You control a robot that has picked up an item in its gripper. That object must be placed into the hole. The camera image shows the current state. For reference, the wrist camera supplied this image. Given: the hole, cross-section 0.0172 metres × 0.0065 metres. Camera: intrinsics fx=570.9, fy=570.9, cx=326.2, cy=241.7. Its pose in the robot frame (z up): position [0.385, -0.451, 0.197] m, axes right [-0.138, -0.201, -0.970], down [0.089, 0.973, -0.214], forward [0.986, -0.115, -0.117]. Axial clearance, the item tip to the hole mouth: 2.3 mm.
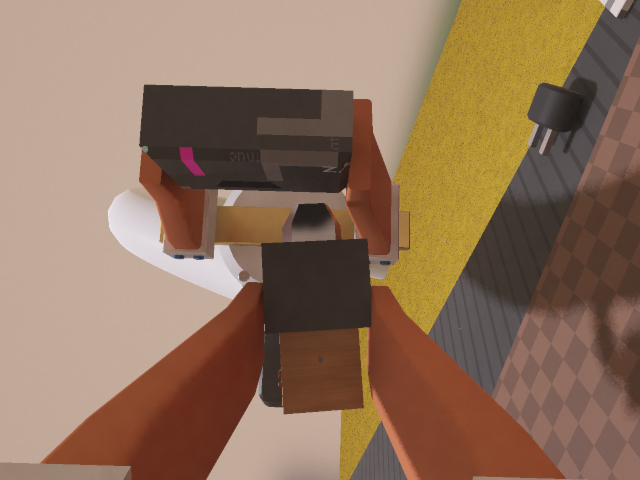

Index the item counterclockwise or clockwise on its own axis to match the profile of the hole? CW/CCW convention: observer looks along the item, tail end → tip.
counterclockwise

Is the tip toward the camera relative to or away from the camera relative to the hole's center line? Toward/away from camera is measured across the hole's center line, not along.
away

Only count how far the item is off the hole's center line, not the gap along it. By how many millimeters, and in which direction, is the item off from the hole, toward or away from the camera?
10.0 mm away from the camera

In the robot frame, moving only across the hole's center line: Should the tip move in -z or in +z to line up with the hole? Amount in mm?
+z, 17.0 mm

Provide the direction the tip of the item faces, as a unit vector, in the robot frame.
[0.05, -0.97, 0.25]

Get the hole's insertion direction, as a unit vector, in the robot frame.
[0.05, -0.98, 0.17]

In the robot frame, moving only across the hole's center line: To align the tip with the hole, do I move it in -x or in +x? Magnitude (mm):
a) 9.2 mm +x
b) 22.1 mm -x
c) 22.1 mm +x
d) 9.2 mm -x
d

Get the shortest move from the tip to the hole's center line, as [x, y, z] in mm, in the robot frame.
[-9.2, 2.4, 17.0]
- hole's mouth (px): x=247, y=184
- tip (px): x=311, y=204
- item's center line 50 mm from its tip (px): x=321, y=393
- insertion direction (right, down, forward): [0.03, -0.99, 0.14]
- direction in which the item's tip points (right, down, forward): [-0.06, -0.99, 0.14]
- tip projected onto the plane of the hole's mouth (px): x=311, y=196
